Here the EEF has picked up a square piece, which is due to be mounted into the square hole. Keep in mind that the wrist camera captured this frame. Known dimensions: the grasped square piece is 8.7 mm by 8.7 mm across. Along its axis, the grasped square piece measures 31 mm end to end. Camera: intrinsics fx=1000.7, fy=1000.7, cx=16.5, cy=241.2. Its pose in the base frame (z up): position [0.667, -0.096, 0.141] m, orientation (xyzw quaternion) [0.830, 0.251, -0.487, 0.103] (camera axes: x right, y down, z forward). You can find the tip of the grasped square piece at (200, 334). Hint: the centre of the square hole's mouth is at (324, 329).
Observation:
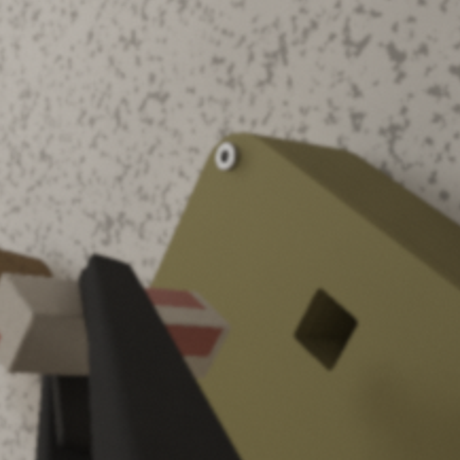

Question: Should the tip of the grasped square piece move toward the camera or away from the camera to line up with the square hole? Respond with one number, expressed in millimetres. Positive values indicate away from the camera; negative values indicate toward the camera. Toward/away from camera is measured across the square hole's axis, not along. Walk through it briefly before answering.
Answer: Tip at (200, 334), square hole at (324, 329)
Gap along the axis ≈ 26.4 mm
Pushed straight in, it lands at (337, 339)
Its miss has a component of 12.6 px toward the camera
Scale that way ≈ 5.23 px/mm
Offset = 12.6 / 5.23 = 2.4 mm
Answer: 2.4
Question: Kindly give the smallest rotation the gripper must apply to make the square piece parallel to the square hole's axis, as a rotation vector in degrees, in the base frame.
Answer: [3, -2, 0]
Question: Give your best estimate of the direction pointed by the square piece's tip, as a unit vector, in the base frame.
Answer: [-0.03, -0.05, -1.00]
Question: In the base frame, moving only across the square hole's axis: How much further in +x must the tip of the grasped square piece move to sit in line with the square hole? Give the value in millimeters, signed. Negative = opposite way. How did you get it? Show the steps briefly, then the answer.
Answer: Move down in the image ≈ -1.5 mm, along [0.56, -0.83, 0.00]
Move away from the camera ≈ 2.4 mm, along [-0.83, -0.56, 0.00]
x: -1.5 × 0.56 + 2.4 × -0.83 = -2.8 mm
Answer: -2.8
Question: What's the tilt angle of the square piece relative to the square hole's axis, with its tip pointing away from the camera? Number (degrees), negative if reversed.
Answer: 3
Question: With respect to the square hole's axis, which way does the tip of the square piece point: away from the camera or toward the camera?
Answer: away
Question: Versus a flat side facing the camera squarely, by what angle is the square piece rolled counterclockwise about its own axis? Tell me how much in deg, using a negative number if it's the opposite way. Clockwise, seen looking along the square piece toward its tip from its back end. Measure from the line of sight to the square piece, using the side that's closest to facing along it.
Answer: -33
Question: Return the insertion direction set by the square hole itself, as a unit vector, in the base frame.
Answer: [0.00, 0.00, -1.00]
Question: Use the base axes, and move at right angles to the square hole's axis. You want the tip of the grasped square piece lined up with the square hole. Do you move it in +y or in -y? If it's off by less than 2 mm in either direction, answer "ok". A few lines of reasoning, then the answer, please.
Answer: Move down in the image ≈ -1.5 mm, along [0.56, -0.83, 0.00]
Move away from the camera ≈ 2.4 mm, along [-0.83, -0.56, 0.00]
y: -1.5 × -0.83 + 2.4 × -0.56 = -0.1 mm
Answer: ok
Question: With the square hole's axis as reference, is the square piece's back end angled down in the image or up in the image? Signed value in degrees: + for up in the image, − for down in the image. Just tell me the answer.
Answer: 1
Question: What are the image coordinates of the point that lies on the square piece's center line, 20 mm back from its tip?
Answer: (82, 327)
